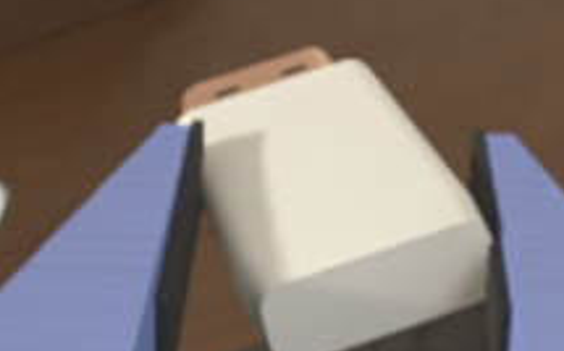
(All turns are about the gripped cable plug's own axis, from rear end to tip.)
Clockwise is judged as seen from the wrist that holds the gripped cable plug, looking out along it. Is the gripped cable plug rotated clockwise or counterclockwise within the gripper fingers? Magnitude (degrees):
15° counterclockwise
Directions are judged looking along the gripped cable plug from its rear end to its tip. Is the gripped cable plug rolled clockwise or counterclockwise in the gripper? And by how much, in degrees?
15° counterclockwise
